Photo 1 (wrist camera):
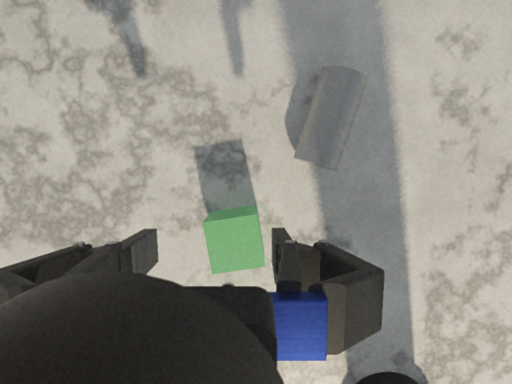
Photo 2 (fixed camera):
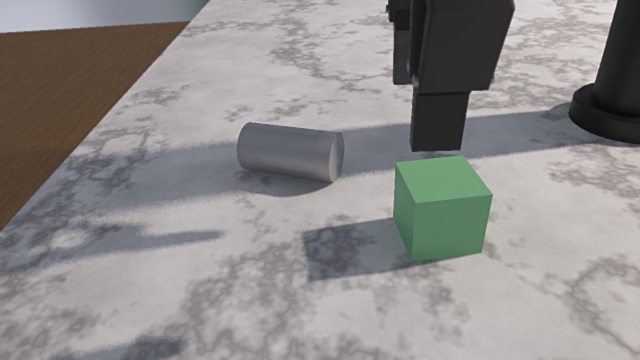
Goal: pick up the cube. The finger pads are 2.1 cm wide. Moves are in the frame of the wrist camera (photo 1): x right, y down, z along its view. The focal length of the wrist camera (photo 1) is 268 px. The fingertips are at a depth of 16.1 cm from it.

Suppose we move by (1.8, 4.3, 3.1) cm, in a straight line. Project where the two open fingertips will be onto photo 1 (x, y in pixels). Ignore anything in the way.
(198, 296) and (293, 295)

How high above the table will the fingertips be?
6.3 cm

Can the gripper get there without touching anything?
Yes.

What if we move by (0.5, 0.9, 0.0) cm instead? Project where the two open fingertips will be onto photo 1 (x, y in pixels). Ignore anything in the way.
(166, 259) and (279, 258)

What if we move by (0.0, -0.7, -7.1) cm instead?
(80, 266) and (283, 265)

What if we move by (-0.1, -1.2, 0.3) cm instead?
(158, 224) and (269, 223)
